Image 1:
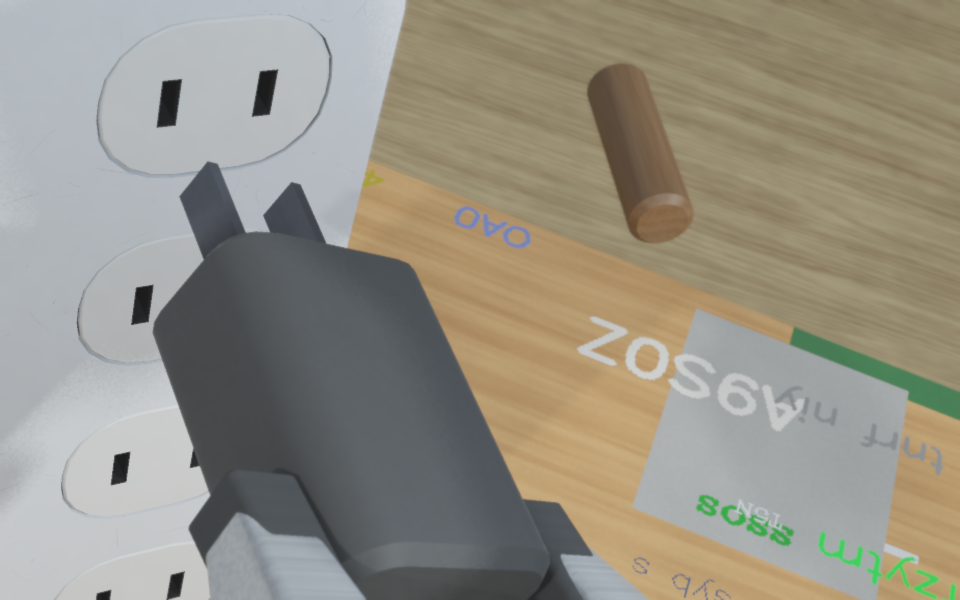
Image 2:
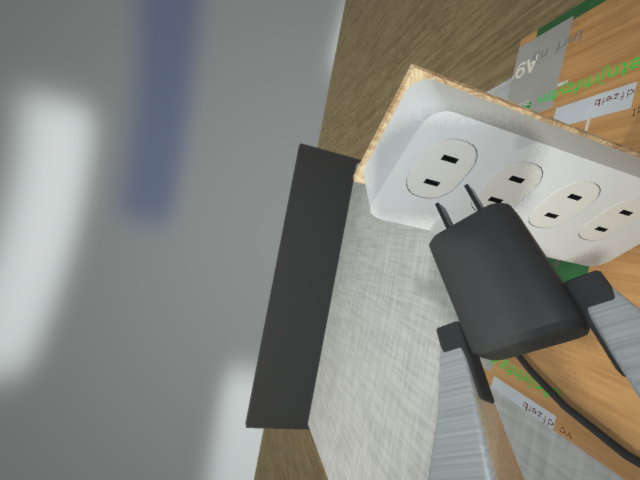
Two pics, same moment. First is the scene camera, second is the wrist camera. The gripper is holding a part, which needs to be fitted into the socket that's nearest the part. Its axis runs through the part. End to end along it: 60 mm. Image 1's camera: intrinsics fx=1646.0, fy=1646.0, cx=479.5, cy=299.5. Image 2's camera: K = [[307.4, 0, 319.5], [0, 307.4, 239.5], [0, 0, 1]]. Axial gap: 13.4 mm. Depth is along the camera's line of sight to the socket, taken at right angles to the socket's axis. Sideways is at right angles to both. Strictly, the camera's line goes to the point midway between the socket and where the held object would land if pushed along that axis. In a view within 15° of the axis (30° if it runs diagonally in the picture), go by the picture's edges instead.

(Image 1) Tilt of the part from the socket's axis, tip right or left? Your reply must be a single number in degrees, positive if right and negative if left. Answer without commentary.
5

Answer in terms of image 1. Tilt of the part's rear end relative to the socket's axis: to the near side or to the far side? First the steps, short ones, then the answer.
If it were straight, the part would be seen about 47° from end-on
It's seen about 52° from end-on
Its rear end leans 52 - 47 = 5° to the far side, so its tip points to the near side
=> far side

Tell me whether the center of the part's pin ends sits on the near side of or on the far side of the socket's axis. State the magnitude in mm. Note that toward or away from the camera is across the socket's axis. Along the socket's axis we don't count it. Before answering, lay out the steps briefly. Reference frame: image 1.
Image 1: tip at (240, 187), socket at (217, 98)
Image 2: tip at (453, 196), socket at (440, 171)
Let g be the gap along the axis, d the offset away from image 1's camera, and s the offset to the right in image 1
s ≈ -3.0 mm
In image 1 it looks 10.6 mm out along the axis: 0.7 g + 0.72 d + 0.01 s = 10.6
In image 2 it looks 0.5 mm across the axis (right is positive): 0.92 d + 0.4 s = 0.5
Solving: g = 13.3 mm, d = 1.8 mm
=> 1.8 mm to the far side

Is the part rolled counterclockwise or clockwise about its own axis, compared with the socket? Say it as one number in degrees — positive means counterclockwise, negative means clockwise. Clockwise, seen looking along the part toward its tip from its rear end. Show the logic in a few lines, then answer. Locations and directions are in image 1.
Across its tip, its midline runs from (225, 204) to (254, 170)
Matched to the socket, that would run from (235, 205) to (244, 170)
So it's rolled about 24° clockwise
=> -24
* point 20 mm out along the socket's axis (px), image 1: (276, 202)
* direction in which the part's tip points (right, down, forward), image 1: [-0.38, -0.77, 0.52]
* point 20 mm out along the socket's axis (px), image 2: (455, 203)
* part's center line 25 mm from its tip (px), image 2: (480, 247)
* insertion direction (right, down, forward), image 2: [-0.03, -0.76, 0.65]
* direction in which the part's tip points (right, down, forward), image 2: [-0.12, -0.80, 0.59]
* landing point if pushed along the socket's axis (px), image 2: (444, 176)
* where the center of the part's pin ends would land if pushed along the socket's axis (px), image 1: (202, 119)
